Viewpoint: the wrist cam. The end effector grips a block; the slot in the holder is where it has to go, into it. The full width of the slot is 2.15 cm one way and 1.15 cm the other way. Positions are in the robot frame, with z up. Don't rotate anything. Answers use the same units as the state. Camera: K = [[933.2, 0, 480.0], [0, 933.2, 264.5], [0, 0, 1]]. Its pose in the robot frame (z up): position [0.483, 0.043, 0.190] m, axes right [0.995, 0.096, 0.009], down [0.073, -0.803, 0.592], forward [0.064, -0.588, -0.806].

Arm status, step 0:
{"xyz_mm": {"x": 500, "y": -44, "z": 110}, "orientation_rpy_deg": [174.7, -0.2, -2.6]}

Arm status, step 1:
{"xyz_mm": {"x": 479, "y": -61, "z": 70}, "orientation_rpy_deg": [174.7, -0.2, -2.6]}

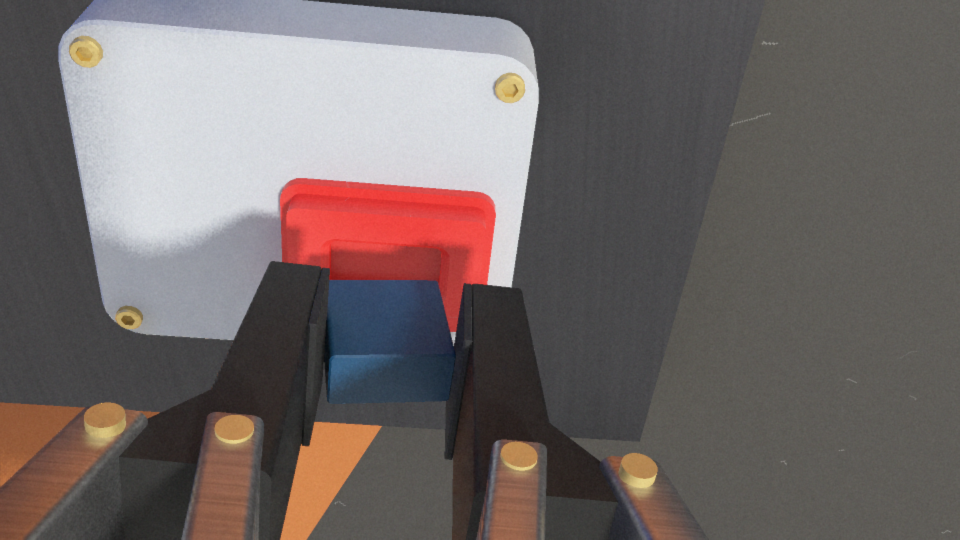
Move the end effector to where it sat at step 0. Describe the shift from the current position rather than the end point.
{"x": 21, "y": 17, "z": 40}
